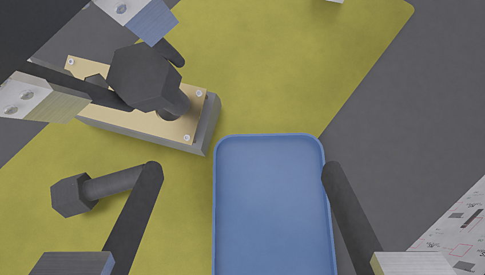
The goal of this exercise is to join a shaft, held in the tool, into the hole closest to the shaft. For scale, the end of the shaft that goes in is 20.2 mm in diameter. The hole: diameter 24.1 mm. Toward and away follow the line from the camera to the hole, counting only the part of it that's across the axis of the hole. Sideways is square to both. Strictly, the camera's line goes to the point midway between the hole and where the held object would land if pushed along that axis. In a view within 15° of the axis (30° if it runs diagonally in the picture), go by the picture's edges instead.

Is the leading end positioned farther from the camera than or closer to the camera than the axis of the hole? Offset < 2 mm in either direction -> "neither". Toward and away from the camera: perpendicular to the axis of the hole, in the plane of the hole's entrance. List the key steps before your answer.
Leading end at (179, 104), hole at (169, 107)
Gap along the axis ≈ 0.6 mm
Pushed straight in, it lands at (179, 104)
Its miss has a component of 7.1 px closer to the camera
Scale that way ≈ 1.11 px/mm
Offset = 7.1 / 1.11 = 6.4 mm
Answer: Closer

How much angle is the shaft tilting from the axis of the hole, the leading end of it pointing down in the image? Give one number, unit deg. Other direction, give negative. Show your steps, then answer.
Leading end at (179, 104)
50 mm back along its center line: (158, 88)
If it were straight, that would be at (155, 90)
The difference has a component of 3.2 px up in the image
At about 1.47 px/mm, that's 3.2 / 1.47 = 2.2 mm
Its tail end leans asin(2.2 / 50) = 3° that way, so its leading end points down in the image
Answer: 3

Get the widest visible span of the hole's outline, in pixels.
28 px

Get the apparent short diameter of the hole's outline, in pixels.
26 px

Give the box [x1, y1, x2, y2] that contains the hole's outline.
[156, 93, 183, 121]

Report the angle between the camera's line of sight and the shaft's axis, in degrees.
20°

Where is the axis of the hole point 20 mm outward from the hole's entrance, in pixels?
(161, 103)

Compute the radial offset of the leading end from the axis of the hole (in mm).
8.8 mm
